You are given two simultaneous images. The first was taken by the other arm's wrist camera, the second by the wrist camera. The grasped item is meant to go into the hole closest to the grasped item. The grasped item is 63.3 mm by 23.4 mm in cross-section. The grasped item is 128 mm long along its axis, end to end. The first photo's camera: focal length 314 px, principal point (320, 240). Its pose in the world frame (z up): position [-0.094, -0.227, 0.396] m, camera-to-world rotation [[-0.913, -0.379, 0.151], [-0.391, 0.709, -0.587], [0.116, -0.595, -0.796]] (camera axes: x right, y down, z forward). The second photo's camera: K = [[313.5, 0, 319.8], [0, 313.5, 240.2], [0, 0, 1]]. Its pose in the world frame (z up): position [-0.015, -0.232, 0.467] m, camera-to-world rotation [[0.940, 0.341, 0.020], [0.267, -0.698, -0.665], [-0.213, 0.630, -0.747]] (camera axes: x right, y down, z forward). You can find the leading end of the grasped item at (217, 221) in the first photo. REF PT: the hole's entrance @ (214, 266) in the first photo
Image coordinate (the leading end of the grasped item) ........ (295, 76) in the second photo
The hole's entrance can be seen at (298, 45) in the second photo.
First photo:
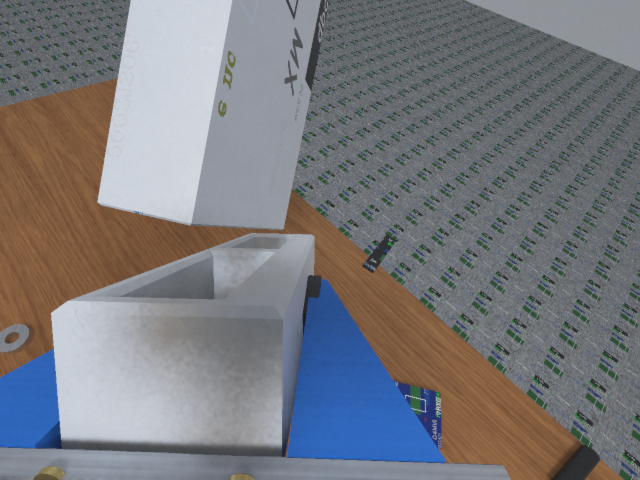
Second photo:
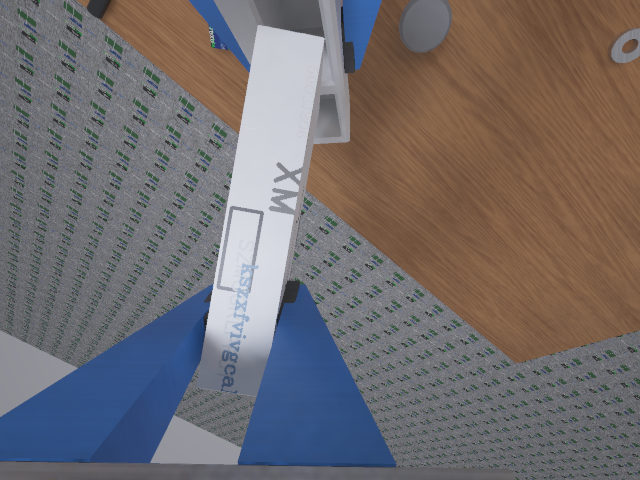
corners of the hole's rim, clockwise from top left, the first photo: (106, 294), (213, 251), (271, 252), (218, 296)
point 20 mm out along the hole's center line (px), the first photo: (213, 203)
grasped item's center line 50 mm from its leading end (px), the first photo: (247, 60)
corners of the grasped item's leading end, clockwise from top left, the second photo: (259, 24), (323, 36), (318, 109), (277, 101)
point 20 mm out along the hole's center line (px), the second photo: (298, 88)
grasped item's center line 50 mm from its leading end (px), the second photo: (276, 186)
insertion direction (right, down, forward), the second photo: [0.00, -1.00, 0.07]
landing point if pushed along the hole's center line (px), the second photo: (295, 45)
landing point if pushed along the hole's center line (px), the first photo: (218, 266)
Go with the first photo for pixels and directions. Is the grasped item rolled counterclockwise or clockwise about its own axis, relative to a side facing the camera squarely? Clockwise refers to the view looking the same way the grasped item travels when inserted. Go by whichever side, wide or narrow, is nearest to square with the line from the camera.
clockwise
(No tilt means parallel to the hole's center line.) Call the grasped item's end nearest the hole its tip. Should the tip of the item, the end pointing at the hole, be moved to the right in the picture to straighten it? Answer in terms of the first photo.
Yes
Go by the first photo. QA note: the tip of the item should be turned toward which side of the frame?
Right
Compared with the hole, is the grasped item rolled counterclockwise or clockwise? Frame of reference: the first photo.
clockwise
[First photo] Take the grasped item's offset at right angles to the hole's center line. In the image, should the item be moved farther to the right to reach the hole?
No
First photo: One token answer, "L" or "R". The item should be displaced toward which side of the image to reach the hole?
L
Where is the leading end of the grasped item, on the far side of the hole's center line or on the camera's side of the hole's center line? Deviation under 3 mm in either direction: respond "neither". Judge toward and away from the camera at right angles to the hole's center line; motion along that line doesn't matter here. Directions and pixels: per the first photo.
neither
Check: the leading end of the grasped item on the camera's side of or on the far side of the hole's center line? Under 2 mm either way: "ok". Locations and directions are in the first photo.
ok
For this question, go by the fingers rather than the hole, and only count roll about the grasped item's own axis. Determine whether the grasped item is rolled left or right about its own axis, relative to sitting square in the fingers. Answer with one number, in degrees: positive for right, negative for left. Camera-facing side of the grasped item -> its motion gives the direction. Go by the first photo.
-3
